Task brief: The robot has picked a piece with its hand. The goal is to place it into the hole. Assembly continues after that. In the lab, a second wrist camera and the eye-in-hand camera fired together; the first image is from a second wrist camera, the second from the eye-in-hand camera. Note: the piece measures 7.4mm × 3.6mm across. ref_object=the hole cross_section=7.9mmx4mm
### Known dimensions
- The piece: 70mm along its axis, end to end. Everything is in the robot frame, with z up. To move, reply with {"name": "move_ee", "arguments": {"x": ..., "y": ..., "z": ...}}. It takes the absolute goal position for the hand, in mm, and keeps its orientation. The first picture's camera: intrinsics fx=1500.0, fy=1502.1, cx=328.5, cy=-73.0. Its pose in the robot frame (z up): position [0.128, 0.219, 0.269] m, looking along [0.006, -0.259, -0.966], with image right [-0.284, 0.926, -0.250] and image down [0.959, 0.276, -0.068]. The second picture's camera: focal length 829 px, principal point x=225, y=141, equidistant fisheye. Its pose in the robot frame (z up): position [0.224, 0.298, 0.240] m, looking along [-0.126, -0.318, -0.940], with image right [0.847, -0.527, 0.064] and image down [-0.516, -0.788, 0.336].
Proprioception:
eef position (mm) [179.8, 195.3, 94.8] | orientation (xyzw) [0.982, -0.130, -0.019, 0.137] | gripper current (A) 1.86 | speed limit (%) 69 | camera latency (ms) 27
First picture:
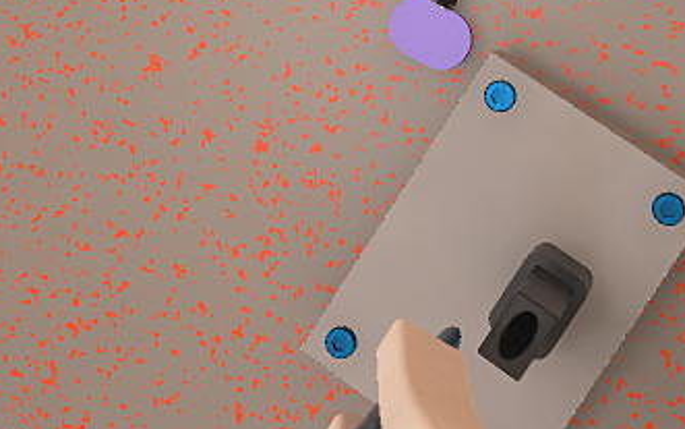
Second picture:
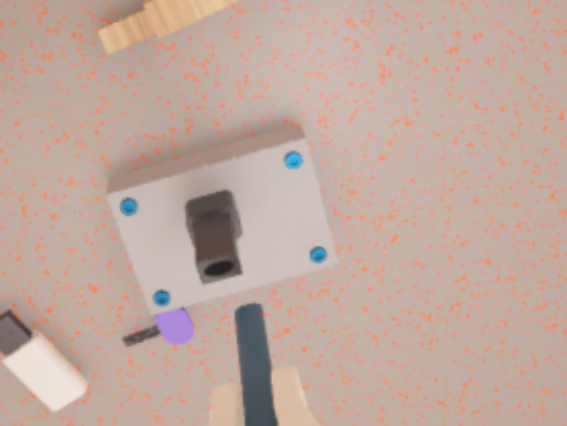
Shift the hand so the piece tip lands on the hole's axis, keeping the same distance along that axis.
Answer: {"name": "move_ee", "arguments": {"x": 177.2, "y": 203.7, "z": 94.8}}
